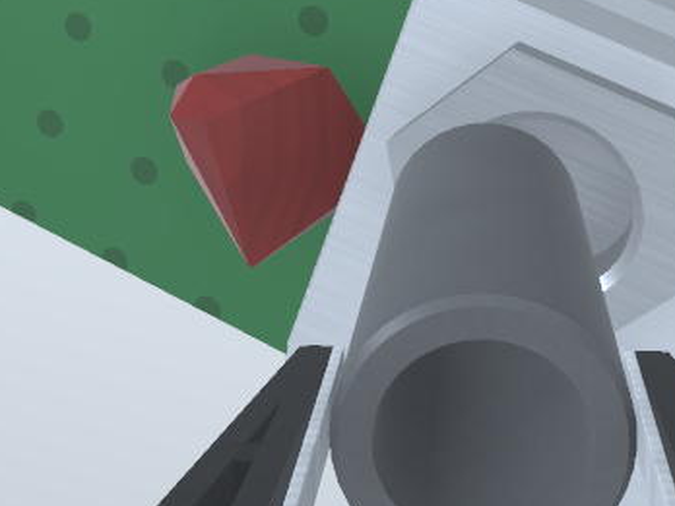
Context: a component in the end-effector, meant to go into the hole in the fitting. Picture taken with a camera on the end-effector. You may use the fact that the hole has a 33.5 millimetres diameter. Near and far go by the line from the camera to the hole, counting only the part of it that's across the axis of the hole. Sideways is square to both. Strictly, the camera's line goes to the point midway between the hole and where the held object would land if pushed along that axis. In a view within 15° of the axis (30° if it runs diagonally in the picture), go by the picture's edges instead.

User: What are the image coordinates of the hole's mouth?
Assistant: x=537, y=211
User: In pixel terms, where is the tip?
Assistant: x=484, y=214
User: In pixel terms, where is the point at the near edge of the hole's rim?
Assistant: x=578, y=133
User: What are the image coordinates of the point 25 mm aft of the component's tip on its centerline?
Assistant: x=484, y=272
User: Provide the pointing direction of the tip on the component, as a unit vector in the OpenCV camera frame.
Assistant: [0.03, -0.17, 0.98]
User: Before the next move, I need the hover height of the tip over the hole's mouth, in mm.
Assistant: 19
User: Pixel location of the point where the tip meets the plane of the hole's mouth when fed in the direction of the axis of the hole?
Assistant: x=507, y=173
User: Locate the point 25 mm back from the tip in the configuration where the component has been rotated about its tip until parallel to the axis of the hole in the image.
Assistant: x=445, y=281
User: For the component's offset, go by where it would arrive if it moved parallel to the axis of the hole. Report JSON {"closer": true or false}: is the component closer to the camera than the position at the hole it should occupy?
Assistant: {"closer": true}
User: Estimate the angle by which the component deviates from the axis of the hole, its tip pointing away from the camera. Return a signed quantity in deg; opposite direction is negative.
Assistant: +9
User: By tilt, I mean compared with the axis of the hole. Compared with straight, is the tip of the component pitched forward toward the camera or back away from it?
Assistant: The tip is pitched back away from the camera.
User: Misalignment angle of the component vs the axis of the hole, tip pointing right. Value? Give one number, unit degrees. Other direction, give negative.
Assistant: -10
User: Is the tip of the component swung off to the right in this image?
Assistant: No.
